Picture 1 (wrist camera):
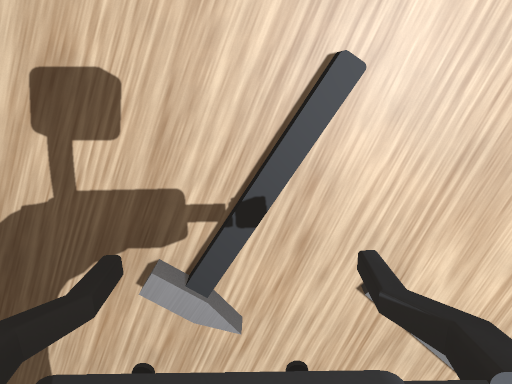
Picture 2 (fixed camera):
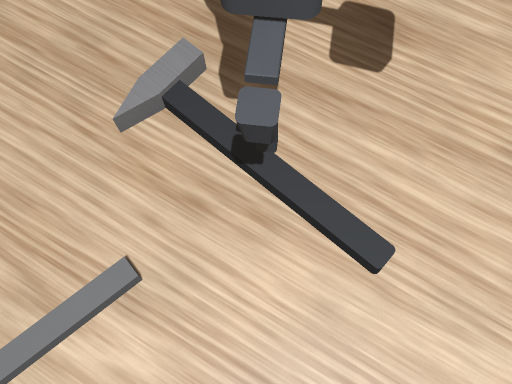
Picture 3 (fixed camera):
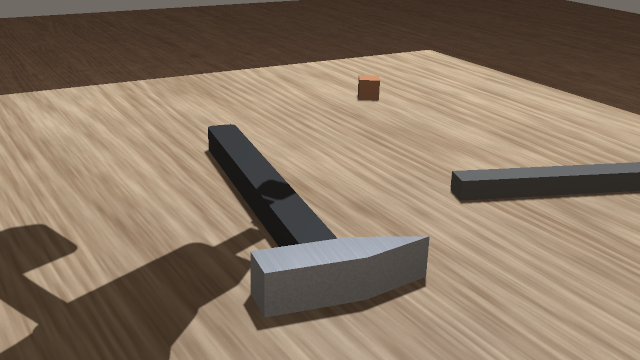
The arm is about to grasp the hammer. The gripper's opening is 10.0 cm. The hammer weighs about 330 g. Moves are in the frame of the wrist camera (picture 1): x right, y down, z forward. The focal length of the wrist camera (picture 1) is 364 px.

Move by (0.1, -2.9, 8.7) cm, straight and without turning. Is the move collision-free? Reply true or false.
true

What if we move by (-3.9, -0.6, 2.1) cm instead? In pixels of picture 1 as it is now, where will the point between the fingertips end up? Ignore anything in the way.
(159, 242)

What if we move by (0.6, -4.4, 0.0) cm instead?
(253, 161)
